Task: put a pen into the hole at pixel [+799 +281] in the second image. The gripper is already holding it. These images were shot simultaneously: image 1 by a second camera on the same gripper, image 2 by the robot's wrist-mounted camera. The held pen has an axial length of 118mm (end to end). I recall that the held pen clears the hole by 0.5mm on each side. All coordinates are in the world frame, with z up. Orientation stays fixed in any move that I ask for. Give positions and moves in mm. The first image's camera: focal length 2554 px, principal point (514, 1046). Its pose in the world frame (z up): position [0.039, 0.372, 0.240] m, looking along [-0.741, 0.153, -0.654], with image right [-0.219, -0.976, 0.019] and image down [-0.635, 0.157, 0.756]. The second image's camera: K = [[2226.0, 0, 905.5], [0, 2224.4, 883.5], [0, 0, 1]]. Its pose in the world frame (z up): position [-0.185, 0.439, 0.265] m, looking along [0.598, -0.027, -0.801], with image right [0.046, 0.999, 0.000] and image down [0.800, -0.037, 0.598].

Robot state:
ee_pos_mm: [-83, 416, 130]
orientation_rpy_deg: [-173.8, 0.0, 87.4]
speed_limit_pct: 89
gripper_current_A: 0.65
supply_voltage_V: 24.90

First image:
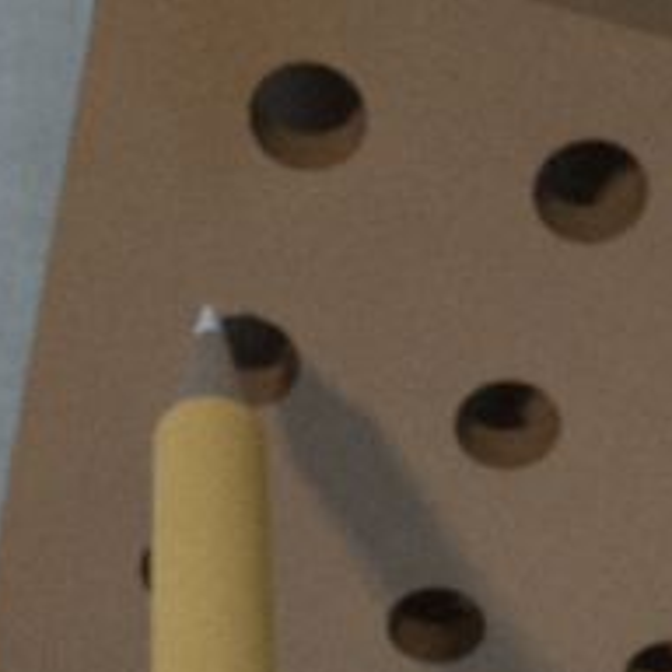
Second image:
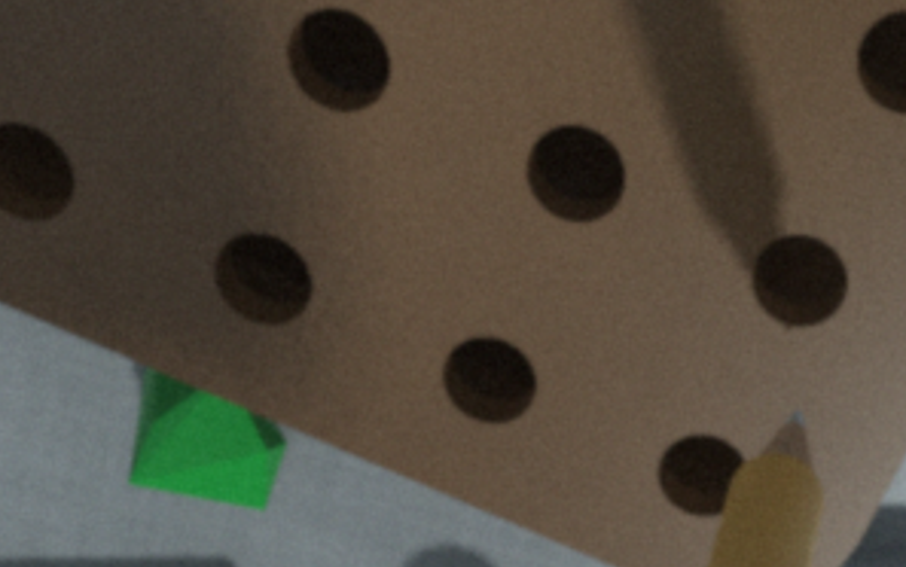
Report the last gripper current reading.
0.65 A

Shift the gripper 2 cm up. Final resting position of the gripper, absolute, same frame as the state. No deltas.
[-83, 416, 150]
